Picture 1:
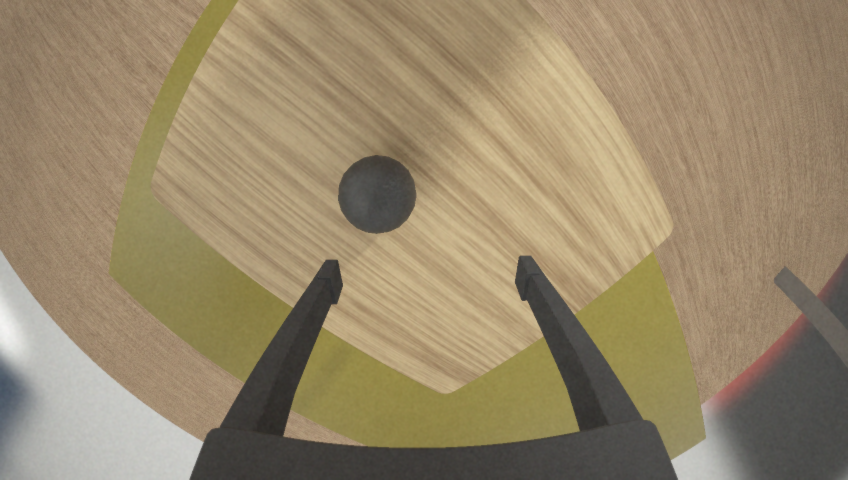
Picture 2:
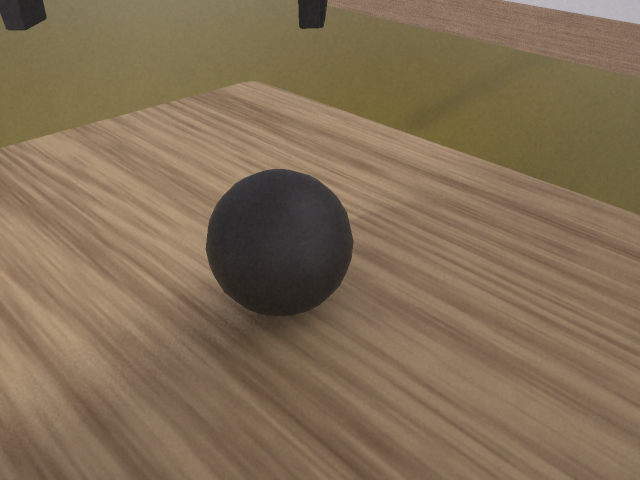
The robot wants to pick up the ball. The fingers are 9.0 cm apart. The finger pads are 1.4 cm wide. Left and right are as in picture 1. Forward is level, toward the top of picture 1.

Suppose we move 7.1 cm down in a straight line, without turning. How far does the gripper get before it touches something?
About 5.3 cm
